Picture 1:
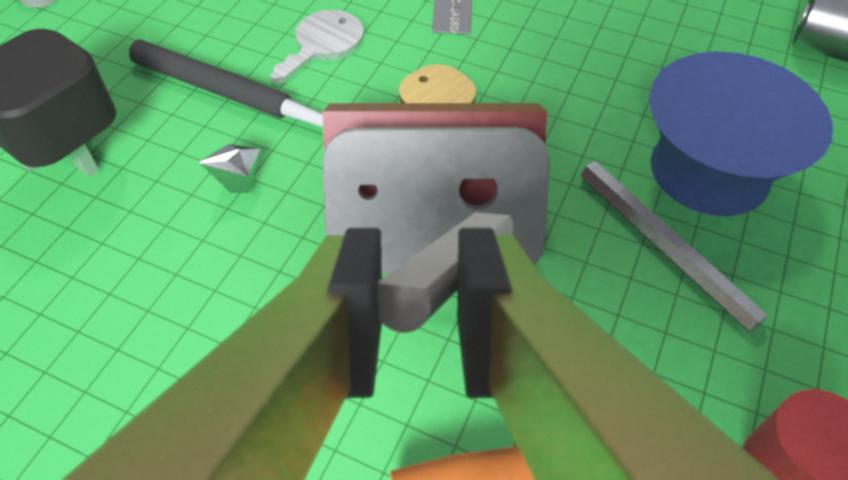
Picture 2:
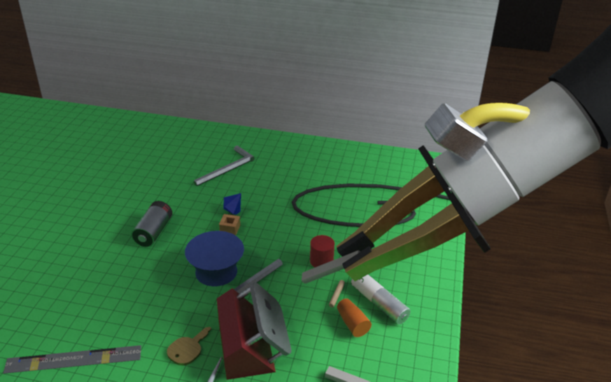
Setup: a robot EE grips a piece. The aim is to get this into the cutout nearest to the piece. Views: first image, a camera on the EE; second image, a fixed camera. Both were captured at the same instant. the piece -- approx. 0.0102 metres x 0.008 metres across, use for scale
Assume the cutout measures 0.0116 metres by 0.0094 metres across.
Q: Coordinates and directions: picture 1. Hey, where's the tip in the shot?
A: x=491, y=225

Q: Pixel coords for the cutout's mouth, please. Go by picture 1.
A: x=478, y=190

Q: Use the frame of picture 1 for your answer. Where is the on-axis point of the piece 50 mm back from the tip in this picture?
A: x=421, y=284

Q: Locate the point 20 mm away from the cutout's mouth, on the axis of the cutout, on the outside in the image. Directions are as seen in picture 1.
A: x=484, y=209

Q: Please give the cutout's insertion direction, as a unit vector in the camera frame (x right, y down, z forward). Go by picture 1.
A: [0.00, -0.32, 0.95]

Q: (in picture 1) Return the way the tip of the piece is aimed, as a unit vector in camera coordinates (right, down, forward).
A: [0.33, -0.22, 0.92]

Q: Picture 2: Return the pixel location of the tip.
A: x=304, y=278

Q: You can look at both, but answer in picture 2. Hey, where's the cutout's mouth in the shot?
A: x=267, y=304

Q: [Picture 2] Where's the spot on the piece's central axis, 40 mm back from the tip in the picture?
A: x=340, y=263

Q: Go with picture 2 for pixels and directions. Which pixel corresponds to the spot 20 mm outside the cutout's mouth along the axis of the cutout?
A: x=285, y=292

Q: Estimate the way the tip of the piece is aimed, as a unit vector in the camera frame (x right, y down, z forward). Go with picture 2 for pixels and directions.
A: [-0.78, 0.37, 0.50]

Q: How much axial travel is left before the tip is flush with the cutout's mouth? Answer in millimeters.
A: 42.7 mm

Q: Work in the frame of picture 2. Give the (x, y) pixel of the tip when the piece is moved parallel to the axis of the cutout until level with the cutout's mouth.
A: x=265, y=303

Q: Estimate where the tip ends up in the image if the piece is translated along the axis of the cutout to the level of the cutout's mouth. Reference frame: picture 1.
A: x=478, y=181

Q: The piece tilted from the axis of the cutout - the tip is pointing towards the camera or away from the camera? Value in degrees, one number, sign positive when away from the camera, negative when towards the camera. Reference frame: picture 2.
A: 18

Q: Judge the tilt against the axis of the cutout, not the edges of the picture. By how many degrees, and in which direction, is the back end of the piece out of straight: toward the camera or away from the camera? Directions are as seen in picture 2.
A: 18°, toward the camera

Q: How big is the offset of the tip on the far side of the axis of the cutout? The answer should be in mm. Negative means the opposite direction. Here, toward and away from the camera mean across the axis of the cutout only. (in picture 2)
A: -1.9

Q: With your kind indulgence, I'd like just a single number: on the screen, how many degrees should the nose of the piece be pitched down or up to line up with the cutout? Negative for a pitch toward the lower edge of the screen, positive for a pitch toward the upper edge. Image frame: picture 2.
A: -10°

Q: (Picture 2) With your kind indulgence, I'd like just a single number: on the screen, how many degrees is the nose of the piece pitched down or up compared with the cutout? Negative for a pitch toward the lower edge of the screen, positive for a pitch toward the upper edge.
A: +10°
